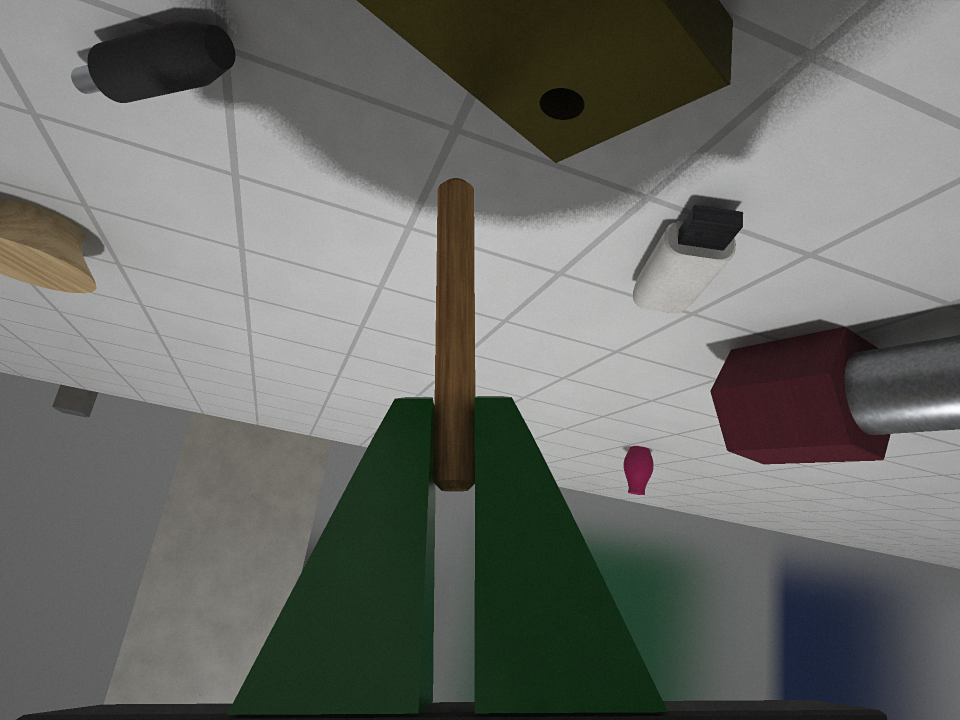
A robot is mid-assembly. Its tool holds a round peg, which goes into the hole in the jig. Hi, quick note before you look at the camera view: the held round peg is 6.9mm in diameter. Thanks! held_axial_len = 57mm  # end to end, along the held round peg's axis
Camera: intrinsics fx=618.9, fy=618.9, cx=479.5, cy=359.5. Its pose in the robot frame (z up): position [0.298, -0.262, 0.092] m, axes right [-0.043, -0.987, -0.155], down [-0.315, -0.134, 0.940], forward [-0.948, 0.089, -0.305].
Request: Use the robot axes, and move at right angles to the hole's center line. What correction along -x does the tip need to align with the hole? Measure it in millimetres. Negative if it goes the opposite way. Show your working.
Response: Move right ≈ 16.7 mm, along [-0.11, -0.99, 0.00]
Move to the far side ≈ -12.3 mm, along [-0.99, 0.11, 0.00]
x: 16.7 × -0.11 + -12.3 × -0.99 = 10.3 mm
So: -10.3
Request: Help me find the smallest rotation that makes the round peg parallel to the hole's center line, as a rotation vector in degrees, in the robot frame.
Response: [-9, 0, 0]
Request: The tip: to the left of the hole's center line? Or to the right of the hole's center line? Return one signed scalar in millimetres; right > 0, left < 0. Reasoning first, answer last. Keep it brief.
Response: Tip at x=455, y=184, hole at x=561, y=104
Gap along the axis ≈ 11.9 mm
Pushed straight in, it lands at x=466, y=133
Its miss has a component of 89.6 px left
Scale that way ≈ 5.35 px/mm
Offset = 89.6 / 5.35 = 16.7 mm
So: -16.7
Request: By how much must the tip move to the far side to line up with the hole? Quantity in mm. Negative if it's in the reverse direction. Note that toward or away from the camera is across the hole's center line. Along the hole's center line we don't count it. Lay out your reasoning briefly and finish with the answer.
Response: Tip at x=455, y=184, hole at x=561, y=104
Gap along the axis ≈ 11.9 mm
Pushed straight in, it lands at x=466, y=133
Its miss has a component of 44.6 px to the far side
Scale that way ≈ 3.63 px/mm
Offset = 44.6 / 3.63 = 12.3 mm
So: -12.3
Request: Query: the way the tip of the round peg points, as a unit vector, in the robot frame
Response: [0.01, 0.16, -0.99]
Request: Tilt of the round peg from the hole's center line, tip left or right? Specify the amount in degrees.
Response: 9 degrees left
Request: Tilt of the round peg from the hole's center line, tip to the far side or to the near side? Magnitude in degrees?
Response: 1 degree to the far side
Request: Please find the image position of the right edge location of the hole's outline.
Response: x=584, y=108
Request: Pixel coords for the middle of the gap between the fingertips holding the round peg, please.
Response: x=454, y=405
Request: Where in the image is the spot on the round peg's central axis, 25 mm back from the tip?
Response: x=455, y=306
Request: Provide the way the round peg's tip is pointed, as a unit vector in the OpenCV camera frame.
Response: [-0.01, -0.95, 0.31]
